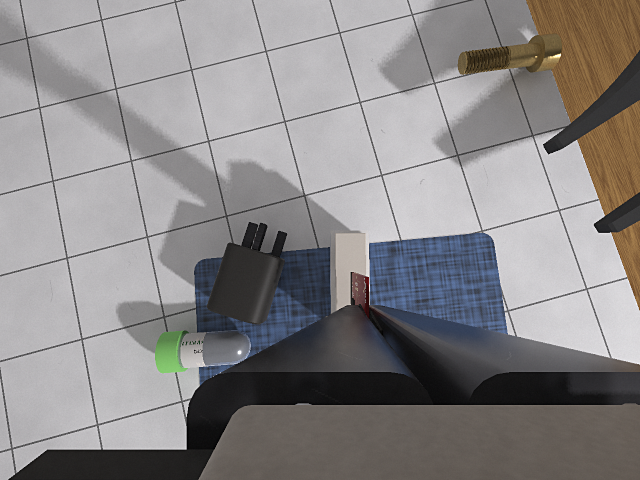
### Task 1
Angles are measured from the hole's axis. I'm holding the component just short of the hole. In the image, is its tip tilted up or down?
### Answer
Up
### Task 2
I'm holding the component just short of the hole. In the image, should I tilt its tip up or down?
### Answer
Down
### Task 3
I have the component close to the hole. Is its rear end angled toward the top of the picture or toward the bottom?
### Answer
Bottom
